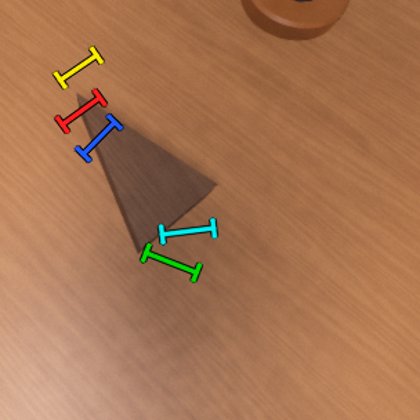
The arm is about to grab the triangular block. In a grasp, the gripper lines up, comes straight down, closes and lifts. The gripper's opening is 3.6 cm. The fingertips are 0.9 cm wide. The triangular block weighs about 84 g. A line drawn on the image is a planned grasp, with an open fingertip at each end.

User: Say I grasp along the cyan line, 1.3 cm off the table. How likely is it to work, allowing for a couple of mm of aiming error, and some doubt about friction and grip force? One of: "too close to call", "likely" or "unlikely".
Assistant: unlikely
